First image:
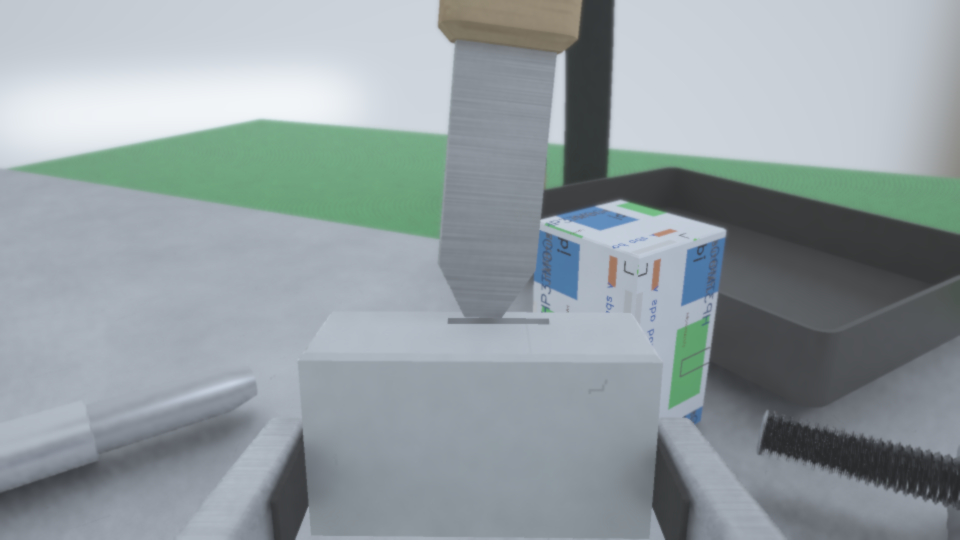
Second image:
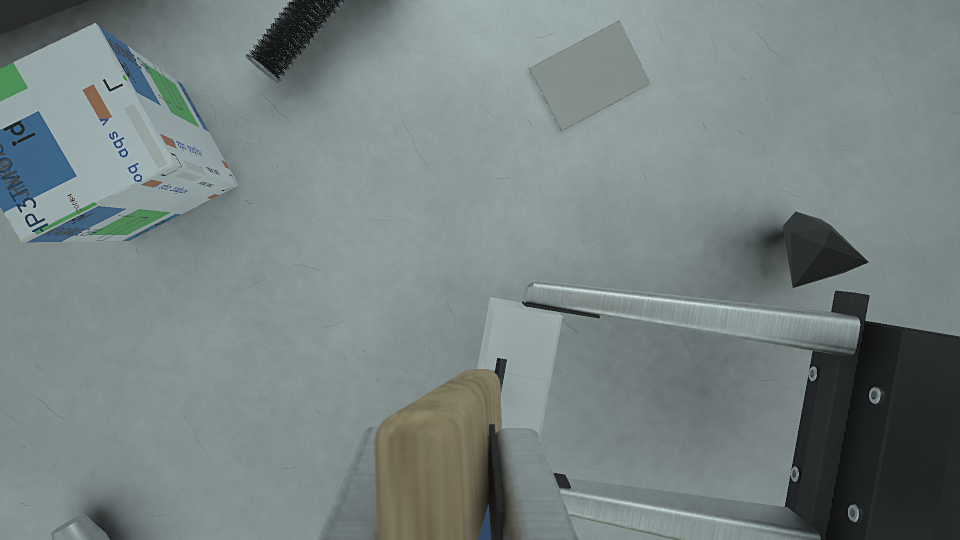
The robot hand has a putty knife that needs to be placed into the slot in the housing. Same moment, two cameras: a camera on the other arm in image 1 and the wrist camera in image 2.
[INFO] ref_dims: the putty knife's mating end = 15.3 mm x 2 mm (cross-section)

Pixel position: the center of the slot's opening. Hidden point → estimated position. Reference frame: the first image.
(498, 321)
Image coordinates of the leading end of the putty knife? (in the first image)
(482, 317)
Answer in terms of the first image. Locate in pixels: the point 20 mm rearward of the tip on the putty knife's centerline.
(493, 190)
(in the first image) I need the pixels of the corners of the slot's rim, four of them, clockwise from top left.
(447, 317), (549, 318), (550, 324), (446, 323)
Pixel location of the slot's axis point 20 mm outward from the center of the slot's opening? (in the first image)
(499, 194)
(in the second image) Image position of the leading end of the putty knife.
(494, 396)
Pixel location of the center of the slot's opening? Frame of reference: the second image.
(496, 387)
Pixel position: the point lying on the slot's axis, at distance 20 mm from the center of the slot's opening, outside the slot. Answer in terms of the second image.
(499, 403)
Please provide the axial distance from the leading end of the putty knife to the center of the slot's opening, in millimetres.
0.5
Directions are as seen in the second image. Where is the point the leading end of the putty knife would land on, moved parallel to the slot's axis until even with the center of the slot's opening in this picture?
(494, 396)
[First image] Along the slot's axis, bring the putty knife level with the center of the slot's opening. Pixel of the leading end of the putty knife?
(482, 320)
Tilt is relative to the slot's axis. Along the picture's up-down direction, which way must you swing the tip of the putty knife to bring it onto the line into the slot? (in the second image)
Upward
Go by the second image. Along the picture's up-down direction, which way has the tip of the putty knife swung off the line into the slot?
Downward
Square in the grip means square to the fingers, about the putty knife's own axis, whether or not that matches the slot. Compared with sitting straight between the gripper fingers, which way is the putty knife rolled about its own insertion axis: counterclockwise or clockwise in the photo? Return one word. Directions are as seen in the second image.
counterclockwise
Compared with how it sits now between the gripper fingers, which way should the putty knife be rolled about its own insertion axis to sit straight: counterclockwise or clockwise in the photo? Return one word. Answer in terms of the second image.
clockwise
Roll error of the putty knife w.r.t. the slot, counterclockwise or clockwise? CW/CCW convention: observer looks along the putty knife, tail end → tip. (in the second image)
Counterclockwise
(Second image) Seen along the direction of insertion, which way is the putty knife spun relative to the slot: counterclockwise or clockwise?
It's spun counterclockwise.
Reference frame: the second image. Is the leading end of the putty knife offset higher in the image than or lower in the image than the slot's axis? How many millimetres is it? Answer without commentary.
2.4 mm lower
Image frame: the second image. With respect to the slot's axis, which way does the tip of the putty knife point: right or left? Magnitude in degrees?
6° right
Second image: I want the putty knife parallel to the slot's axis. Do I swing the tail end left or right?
Right
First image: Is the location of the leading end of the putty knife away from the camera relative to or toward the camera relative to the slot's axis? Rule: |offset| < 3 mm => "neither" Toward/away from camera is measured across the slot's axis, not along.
neither
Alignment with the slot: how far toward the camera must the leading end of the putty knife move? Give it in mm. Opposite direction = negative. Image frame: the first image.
0.3
